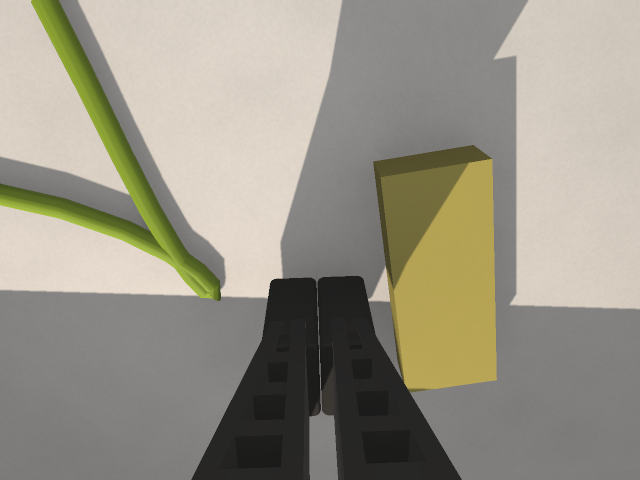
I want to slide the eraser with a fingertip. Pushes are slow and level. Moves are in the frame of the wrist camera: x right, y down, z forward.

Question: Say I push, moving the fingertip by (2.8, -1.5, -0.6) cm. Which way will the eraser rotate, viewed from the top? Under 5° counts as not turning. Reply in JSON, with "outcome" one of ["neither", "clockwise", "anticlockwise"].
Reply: {"outcome": "clockwise"}

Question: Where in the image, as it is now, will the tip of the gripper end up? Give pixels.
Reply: (440, 246)
